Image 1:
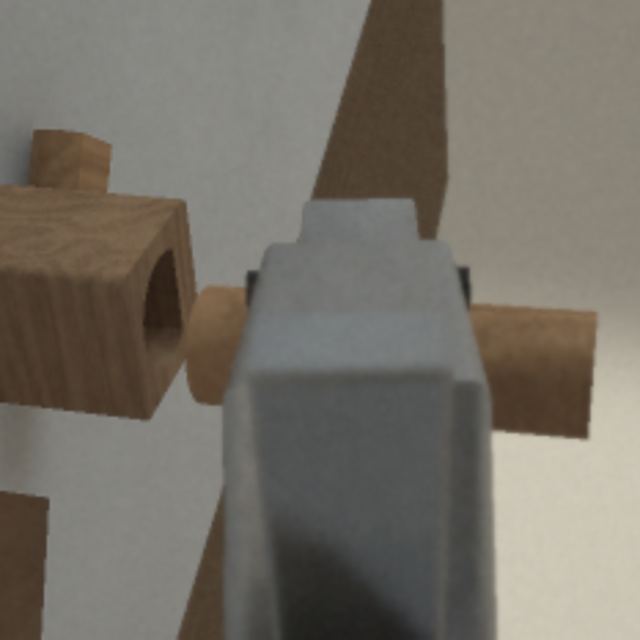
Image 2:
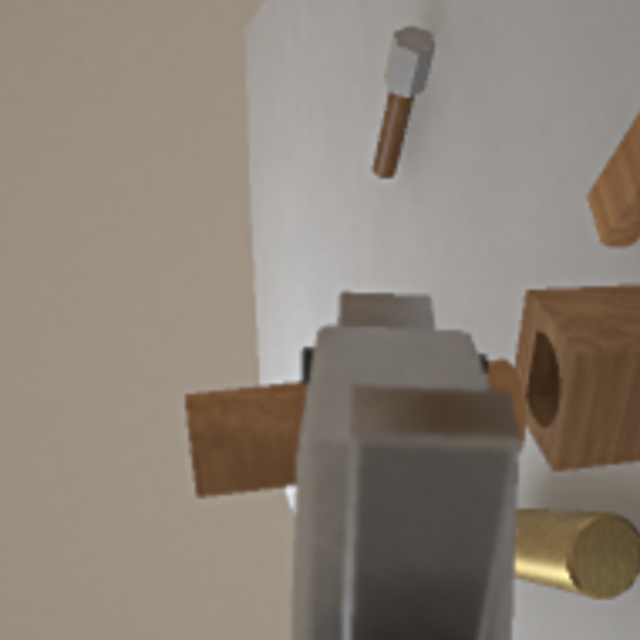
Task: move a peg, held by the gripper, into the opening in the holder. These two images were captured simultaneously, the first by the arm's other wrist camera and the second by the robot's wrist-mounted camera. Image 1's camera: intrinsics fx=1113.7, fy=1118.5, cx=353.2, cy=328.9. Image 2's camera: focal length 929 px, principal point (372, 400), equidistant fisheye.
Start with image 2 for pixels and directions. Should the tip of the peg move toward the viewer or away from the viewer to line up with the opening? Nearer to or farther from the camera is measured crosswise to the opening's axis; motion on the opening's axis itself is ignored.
away
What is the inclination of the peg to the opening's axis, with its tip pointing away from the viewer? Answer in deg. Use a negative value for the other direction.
-1
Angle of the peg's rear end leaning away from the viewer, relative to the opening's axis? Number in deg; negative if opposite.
1
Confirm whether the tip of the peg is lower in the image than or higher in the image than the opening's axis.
lower
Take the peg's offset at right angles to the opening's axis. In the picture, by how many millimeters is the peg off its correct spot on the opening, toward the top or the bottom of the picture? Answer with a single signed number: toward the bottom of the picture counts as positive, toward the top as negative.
+4.5 mm
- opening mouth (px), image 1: (166, 308)
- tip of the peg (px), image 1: (207, 344)
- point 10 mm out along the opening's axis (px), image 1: (230, 315)
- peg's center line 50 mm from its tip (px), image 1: (563, 373)
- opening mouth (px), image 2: (541, 379)
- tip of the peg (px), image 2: (508, 408)
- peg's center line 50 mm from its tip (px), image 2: (214, 443)
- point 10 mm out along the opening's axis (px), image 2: (489, 383)
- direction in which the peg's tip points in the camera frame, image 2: [0.98, -0.11, 0.18]
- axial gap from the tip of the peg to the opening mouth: 9.0 mm
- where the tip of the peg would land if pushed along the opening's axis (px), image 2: (556, 403)
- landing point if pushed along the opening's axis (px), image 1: (147, 337)
